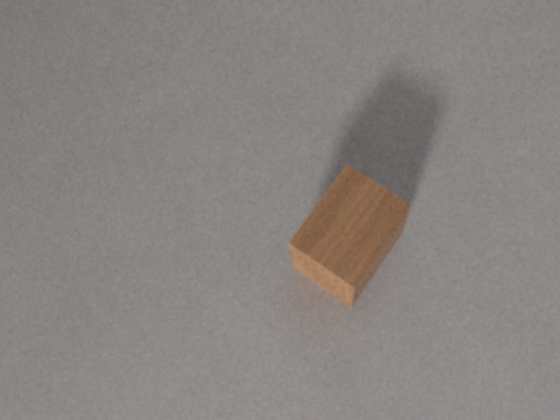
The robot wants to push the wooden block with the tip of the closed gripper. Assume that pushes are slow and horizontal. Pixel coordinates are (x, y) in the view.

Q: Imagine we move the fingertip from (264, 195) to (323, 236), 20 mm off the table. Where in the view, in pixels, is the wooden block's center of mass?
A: (349, 237)

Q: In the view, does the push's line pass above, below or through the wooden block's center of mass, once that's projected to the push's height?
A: Below it

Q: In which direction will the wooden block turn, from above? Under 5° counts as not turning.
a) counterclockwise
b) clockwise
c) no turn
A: a
